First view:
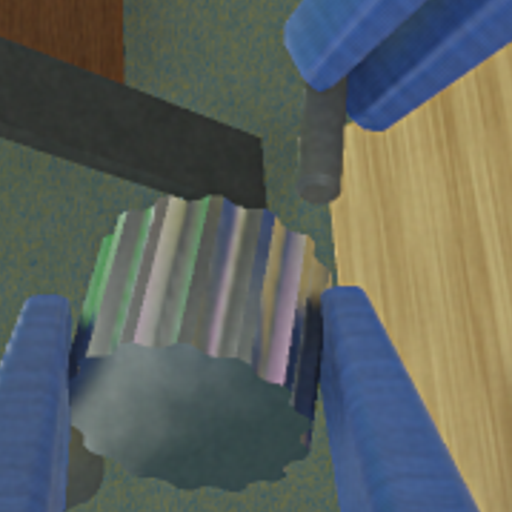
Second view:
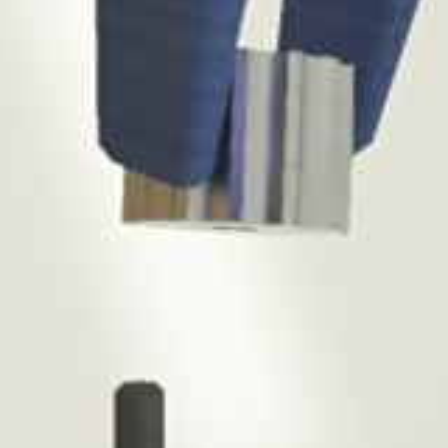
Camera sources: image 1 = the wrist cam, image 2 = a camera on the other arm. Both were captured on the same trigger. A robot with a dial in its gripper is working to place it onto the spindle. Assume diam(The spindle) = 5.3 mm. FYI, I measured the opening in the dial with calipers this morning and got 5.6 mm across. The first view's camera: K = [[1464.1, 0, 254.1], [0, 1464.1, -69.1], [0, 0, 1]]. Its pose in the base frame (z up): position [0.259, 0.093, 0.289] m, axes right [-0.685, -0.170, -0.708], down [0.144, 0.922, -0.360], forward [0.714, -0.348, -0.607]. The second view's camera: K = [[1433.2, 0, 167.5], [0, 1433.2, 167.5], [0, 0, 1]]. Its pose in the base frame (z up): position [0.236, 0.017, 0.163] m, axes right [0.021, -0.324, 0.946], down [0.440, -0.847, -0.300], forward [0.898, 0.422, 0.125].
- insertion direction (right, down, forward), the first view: [0.09, -0.63, 0.77]
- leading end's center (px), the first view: [215, 273]
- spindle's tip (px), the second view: [139, 381]
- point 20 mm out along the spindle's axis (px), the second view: [138, 186]
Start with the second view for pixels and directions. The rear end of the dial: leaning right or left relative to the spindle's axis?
right
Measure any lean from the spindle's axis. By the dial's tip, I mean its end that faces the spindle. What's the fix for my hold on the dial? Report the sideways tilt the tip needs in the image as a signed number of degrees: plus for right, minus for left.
2.8°
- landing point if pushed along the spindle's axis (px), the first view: [230, 160]
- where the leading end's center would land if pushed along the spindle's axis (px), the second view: [235, 376]
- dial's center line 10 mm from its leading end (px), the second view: [238, 135]
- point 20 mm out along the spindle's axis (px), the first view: [307, 344]
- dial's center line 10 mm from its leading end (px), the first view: [198, 355]
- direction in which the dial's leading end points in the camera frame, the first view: [0.15, -0.62, 0.77]
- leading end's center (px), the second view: [234, 228]
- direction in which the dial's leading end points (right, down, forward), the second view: [-0.04, 1.00, -0.09]
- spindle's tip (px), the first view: [317, 195]
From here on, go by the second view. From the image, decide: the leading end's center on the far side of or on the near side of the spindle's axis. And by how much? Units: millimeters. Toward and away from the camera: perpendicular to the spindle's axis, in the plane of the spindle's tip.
5 mm to the far side
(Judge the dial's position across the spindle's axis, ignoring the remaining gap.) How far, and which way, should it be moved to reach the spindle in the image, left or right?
10 mm left
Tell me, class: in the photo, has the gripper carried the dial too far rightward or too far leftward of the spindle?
It has carried it too far rightward.
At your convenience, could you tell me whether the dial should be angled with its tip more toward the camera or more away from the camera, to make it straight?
Away
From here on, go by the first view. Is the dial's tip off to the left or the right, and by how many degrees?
The right, 3.5°
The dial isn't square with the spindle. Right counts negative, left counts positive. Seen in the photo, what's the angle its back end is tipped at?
3.5°
